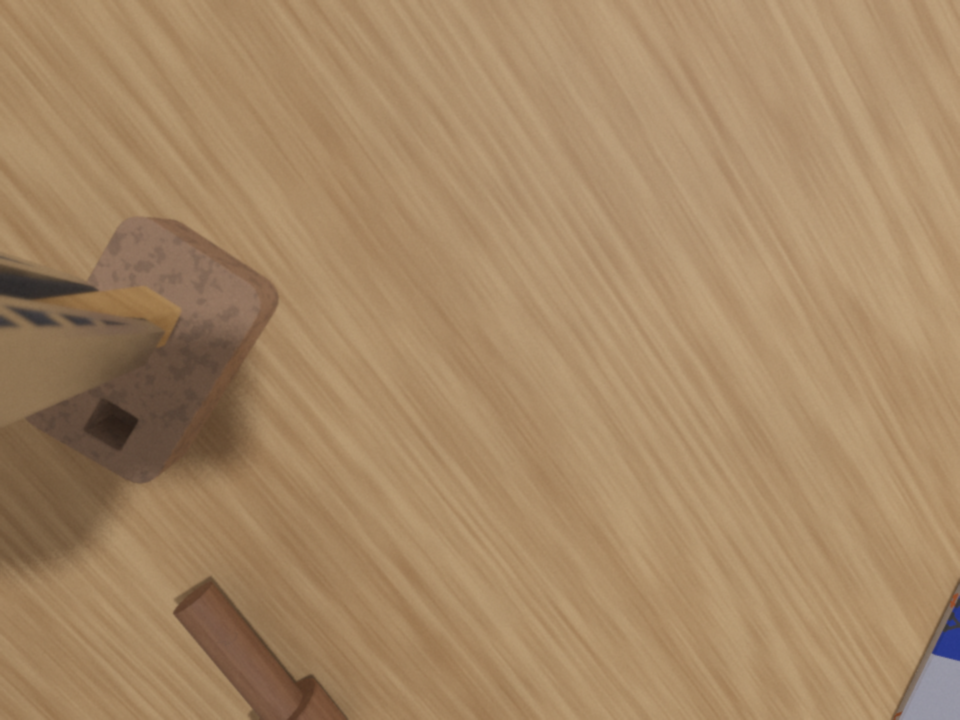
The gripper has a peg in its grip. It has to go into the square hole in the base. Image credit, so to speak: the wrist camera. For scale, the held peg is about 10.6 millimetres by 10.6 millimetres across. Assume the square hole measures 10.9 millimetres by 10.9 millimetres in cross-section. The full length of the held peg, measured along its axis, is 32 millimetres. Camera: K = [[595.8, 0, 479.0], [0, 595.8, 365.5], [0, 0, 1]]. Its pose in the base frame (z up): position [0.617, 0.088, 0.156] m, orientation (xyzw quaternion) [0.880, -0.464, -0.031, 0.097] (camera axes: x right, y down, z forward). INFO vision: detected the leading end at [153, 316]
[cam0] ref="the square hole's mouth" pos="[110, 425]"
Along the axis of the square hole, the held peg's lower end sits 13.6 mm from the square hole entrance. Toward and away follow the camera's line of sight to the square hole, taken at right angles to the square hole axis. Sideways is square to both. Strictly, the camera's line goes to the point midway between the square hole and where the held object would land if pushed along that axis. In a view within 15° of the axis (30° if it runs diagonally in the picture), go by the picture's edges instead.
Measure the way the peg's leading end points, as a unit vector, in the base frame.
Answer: [0.08, -0.09, -0.99]
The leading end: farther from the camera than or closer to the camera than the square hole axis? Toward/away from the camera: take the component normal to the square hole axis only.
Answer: Closer
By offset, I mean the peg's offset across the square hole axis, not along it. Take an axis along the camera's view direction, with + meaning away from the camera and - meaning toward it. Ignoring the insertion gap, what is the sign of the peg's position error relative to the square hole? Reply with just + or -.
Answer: -
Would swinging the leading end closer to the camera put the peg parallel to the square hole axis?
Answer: No
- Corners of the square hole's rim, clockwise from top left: [101, 397], [139, 419], [119, 452], [81, 430]
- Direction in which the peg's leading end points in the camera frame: [0.08, -0.21, 0.97]
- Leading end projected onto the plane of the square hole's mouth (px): [180, 309]
